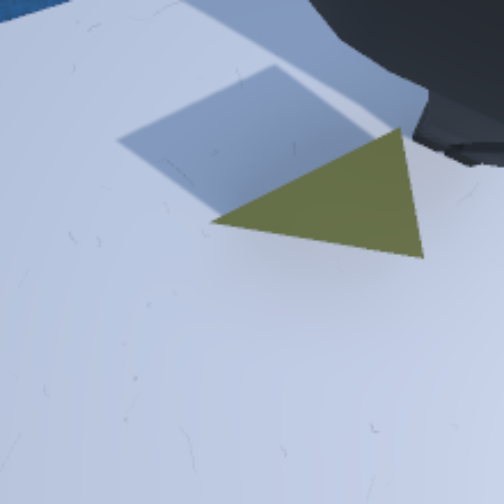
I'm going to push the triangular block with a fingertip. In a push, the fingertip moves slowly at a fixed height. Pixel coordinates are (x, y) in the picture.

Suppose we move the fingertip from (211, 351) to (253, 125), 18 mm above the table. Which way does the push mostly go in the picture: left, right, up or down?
up

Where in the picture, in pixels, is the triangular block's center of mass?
(341, 203)

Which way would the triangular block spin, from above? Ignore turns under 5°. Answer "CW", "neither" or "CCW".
CW
